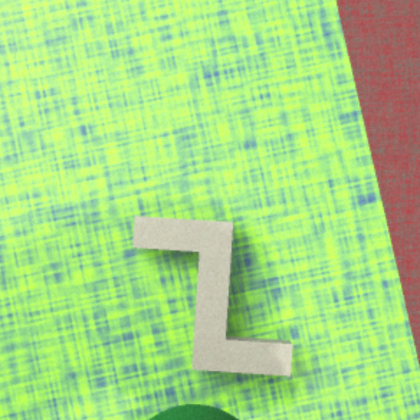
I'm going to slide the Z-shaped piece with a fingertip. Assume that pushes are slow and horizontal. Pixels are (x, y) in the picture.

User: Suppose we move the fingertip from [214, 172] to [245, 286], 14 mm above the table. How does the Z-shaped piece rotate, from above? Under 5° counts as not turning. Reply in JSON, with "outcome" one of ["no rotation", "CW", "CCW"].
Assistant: {"outcome": "CW"}
